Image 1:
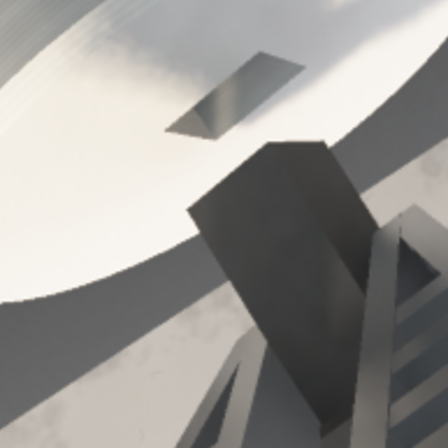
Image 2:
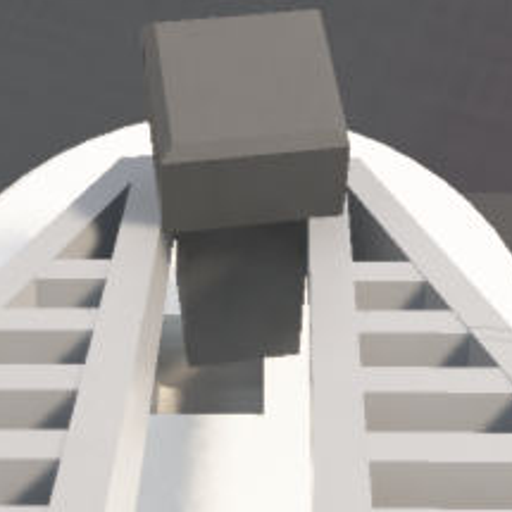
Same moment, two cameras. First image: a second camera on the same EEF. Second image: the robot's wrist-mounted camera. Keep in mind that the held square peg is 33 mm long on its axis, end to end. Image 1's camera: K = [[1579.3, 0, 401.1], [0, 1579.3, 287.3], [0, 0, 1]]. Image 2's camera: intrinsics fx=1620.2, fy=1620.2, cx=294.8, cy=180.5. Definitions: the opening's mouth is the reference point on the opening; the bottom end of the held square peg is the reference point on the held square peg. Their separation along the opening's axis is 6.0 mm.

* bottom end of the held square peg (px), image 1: [256, 174]
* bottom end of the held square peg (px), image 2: [236, 314]
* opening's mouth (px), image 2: [206, 363]

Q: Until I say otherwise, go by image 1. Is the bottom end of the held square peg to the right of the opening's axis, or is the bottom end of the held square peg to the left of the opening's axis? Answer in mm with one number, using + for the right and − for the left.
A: -2.4

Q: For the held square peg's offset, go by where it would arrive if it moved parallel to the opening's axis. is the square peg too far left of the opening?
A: yes

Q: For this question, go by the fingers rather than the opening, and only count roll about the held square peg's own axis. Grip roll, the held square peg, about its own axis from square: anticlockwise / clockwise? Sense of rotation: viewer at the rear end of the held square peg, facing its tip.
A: anticlockwise
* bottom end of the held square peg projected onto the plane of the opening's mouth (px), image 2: [237, 349]
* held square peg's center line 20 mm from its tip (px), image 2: [240, 181]
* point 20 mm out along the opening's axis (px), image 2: [198, 238]

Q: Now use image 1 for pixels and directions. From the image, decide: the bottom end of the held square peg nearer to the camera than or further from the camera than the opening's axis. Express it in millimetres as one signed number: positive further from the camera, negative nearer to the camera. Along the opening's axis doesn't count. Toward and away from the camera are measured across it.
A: +2.4

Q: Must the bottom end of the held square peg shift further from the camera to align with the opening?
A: no

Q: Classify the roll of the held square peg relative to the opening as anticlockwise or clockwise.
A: anticlockwise

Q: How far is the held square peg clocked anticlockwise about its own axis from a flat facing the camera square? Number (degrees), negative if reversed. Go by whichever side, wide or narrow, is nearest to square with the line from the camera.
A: +27
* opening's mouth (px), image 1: [236, 98]
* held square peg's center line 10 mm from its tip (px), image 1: [314, 267]

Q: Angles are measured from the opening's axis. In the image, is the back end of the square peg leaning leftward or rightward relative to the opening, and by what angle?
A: Leftward, 2°
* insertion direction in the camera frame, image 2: [-0.01, 0.62, 0.79]
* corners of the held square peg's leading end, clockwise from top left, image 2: [175, 275], [282, 263], [299, 354], [188, 367]
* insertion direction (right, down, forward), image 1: [-0.56, -0.81, 0.17]
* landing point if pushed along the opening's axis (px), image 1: [219, 120]
